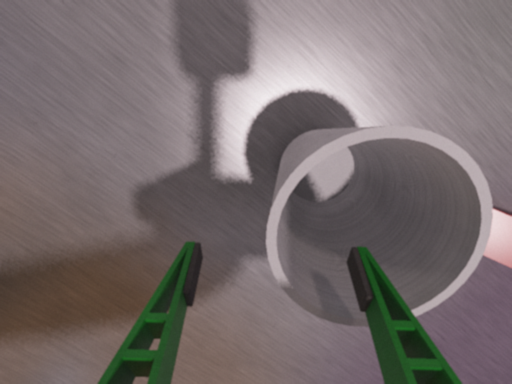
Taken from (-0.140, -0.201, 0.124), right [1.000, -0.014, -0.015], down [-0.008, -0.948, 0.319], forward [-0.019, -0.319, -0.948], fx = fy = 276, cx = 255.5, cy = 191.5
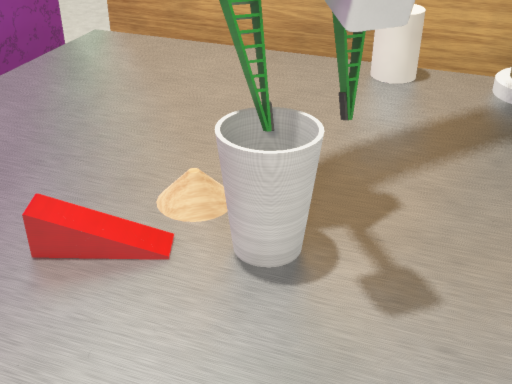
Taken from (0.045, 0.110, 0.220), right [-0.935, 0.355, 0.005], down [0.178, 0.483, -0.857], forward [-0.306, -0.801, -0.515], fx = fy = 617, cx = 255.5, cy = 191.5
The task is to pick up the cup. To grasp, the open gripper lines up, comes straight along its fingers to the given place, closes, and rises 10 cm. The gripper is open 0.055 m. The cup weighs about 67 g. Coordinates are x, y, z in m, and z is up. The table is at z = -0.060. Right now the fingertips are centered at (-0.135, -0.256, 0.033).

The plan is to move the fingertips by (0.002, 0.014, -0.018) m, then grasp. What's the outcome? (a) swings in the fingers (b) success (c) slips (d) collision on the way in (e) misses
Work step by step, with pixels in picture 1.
Open fingertips: (213, 199) and (343, 202)
Their height above the table: 0.075 m
Way in: clear.
The fingers overlap it by 0.028 m from their tips.
Width at the pads: 0.005 m
Once gripped, the pads press on it about 10° from head-on.
Weight: about 67 g
Center of mass: (336, 190)
The pads can hold that.
Answer: b
